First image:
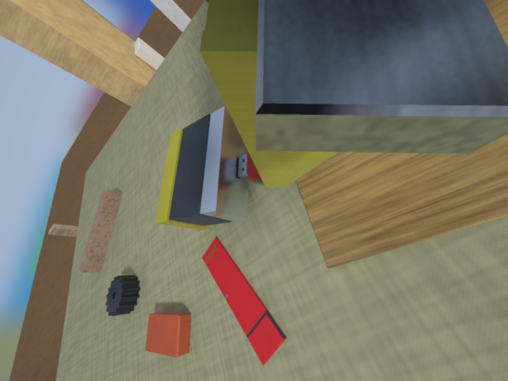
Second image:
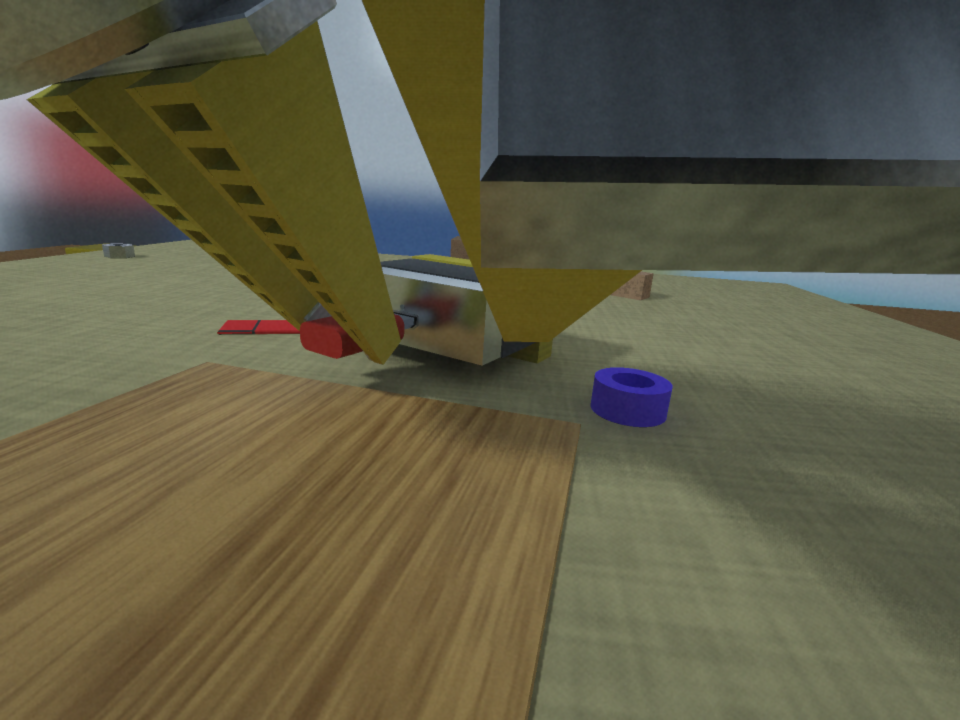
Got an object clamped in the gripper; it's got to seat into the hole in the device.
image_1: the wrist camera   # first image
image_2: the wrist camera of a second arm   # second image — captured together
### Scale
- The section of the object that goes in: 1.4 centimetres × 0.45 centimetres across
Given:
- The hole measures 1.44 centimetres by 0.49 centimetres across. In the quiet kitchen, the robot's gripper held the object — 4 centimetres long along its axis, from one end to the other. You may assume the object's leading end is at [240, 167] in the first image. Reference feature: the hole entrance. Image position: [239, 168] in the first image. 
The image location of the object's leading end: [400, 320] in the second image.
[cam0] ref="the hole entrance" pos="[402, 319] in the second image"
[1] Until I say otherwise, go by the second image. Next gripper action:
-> It's lined up and straight, so slide it straight in.
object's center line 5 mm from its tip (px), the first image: [246, 165]
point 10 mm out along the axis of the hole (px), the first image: [251, 164]
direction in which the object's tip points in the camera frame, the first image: [-0.80, 0.18, 0.58]
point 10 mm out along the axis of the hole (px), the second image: [385, 324]
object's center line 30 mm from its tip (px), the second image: [342, 334]
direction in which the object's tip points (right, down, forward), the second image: [0.53, -0.23, 0.81]
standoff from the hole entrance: 1 mm
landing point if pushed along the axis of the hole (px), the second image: [402, 319]
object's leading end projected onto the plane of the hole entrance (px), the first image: [239, 168]
